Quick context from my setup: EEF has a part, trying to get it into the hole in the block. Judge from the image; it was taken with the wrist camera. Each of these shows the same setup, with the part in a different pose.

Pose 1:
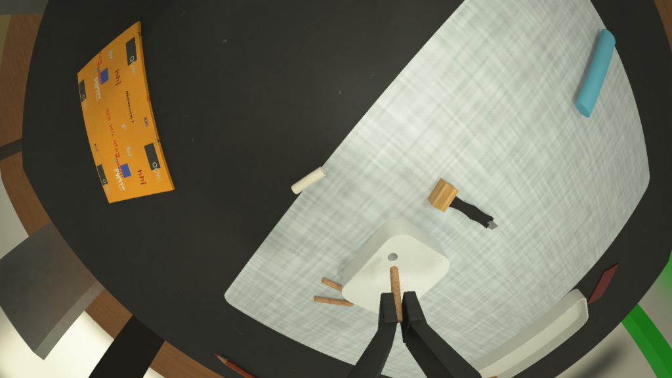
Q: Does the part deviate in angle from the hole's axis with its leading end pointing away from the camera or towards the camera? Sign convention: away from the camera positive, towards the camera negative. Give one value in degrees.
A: -11
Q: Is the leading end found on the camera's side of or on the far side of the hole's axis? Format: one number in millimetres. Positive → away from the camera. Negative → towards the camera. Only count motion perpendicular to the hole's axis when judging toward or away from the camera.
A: -6.5
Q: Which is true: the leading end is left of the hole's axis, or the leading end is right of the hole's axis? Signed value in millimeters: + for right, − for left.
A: -0.6
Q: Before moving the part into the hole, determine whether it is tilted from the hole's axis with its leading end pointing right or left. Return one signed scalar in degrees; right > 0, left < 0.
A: 5
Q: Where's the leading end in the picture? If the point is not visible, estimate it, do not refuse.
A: (393, 268)
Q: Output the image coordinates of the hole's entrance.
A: (392, 257)
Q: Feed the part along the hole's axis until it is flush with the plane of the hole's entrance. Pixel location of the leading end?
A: (390, 249)

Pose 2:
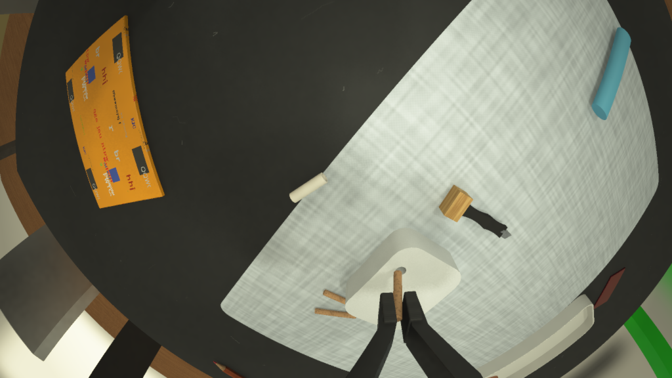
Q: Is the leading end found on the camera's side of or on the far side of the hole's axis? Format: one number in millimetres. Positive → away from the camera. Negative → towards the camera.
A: -1.9
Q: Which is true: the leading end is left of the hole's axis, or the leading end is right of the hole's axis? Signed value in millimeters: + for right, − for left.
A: -1.8
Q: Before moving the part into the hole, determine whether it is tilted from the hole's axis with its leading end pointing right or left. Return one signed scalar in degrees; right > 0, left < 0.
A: 8
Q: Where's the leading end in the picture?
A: (397, 272)
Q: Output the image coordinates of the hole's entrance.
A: (400, 271)
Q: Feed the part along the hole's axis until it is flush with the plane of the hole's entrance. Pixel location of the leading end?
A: (397, 269)

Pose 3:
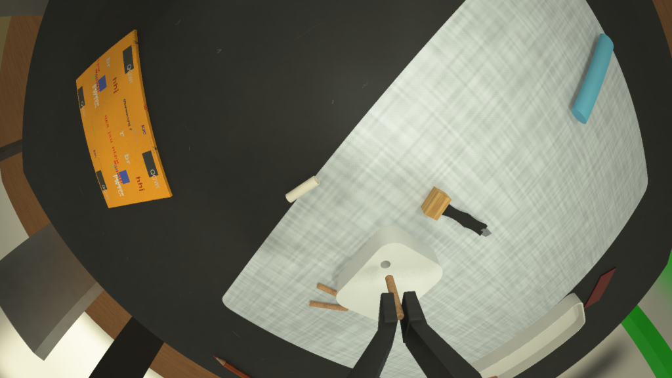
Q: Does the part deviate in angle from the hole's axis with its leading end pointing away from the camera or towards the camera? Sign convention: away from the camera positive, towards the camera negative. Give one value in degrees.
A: 6
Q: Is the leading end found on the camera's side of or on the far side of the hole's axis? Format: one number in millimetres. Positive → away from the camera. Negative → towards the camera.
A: -4.2
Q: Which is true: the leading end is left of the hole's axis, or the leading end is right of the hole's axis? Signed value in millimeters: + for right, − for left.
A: 0.9
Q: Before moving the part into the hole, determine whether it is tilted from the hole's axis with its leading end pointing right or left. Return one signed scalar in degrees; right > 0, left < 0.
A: -4
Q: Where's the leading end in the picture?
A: (389, 277)
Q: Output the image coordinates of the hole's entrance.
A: (385, 264)
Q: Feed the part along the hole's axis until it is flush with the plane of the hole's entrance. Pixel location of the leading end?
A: (386, 259)

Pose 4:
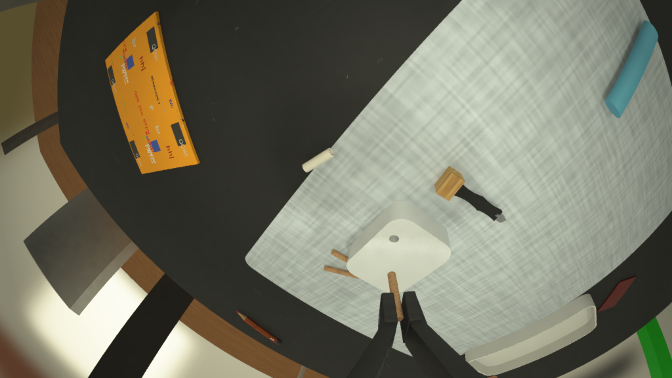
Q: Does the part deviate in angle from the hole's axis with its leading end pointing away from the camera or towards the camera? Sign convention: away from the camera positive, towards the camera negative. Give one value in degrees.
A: 8
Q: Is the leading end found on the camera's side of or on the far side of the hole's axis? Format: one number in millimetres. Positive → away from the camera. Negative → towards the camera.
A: 0.7
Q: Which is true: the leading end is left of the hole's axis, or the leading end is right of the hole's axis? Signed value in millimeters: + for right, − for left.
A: 0.2
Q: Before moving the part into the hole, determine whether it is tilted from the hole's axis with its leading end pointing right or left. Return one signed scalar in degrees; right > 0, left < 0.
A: -10
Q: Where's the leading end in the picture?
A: (391, 273)
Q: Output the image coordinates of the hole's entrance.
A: (393, 238)
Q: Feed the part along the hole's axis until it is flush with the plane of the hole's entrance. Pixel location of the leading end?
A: (394, 239)

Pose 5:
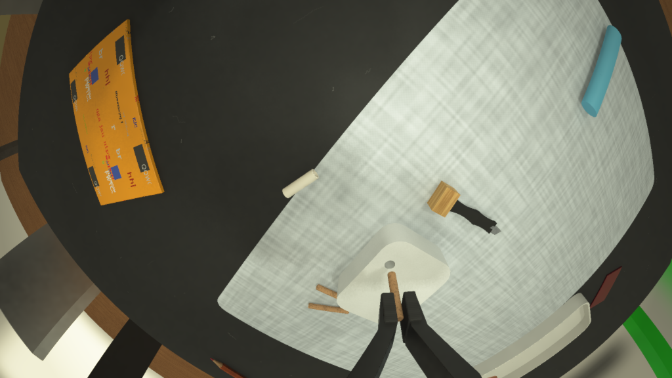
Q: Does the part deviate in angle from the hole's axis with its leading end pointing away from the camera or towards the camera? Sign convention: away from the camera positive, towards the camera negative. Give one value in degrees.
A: 0
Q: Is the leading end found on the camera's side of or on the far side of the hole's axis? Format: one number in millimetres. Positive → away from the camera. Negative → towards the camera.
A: 0.0
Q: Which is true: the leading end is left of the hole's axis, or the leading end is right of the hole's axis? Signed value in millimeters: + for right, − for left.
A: 0.0
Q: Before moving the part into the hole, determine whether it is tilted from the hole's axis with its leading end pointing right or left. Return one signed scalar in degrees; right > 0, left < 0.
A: 0
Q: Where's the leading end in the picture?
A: (391, 273)
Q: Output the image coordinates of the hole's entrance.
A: (389, 264)
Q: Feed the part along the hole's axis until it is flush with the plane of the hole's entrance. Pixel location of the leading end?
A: (389, 264)

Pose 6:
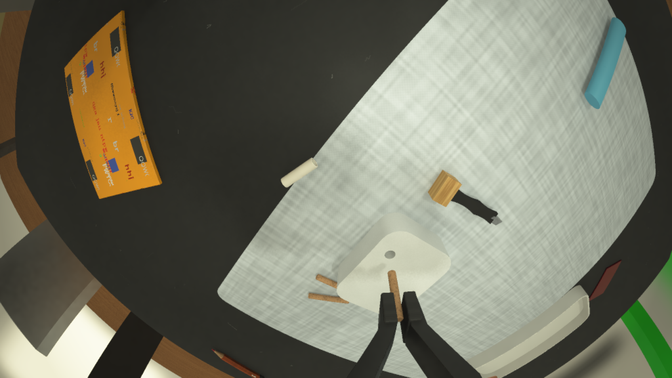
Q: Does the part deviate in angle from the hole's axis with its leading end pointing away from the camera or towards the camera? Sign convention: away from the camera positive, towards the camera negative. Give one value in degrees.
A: 0
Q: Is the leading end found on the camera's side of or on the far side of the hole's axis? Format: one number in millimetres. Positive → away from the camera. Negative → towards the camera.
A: 4.1
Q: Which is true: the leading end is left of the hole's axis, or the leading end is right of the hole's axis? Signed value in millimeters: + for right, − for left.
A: -0.8
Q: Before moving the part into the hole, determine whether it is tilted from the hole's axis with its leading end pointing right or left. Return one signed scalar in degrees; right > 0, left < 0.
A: 0
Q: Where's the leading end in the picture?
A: (391, 272)
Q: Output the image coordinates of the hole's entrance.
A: (390, 254)
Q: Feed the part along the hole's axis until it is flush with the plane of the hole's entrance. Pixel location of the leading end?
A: (389, 260)

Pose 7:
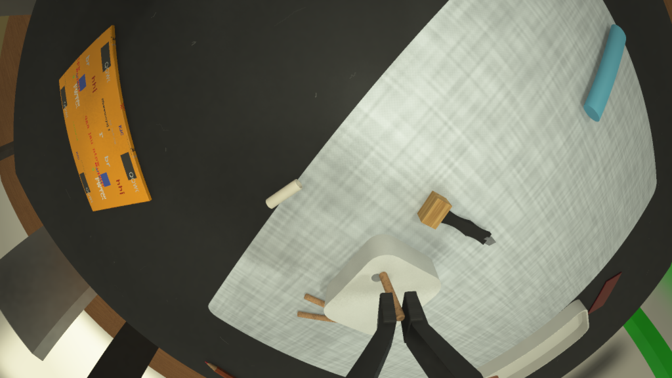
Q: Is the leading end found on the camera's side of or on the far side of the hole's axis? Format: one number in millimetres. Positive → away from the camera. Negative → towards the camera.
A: -2.7
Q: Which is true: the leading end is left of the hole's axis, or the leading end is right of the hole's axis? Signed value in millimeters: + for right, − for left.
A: 3.4
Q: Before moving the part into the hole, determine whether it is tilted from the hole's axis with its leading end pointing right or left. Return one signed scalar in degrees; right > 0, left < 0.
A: -10
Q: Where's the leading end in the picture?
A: (382, 274)
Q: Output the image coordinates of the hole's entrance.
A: (376, 277)
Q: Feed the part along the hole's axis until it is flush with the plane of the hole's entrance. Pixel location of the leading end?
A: (382, 273)

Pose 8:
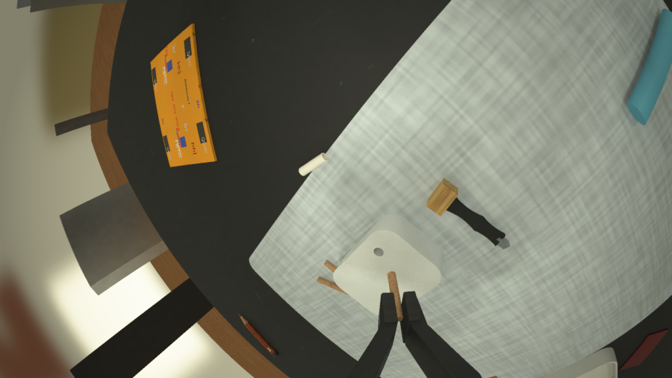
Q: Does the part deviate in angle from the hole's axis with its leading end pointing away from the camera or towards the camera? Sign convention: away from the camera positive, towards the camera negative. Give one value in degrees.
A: 6
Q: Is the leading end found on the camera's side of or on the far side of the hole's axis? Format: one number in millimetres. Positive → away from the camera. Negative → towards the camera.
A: 0.3
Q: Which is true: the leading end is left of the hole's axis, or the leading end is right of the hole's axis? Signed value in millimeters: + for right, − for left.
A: 12.1
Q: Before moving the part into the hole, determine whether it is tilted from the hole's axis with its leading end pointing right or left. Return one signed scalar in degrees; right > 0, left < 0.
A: -21
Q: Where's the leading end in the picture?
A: (391, 273)
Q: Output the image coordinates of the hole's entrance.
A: (378, 252)
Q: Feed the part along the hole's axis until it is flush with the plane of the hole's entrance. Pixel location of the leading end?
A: (396, 260)
